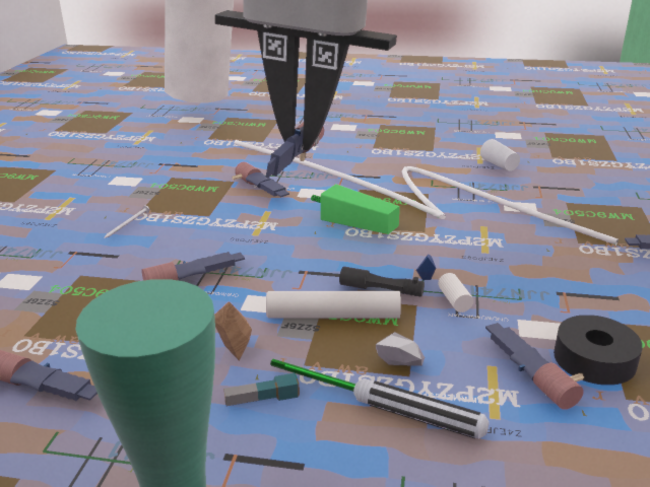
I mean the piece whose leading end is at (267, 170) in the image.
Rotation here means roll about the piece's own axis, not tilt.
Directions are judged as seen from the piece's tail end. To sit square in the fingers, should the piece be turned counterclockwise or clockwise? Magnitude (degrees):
8° clockwise
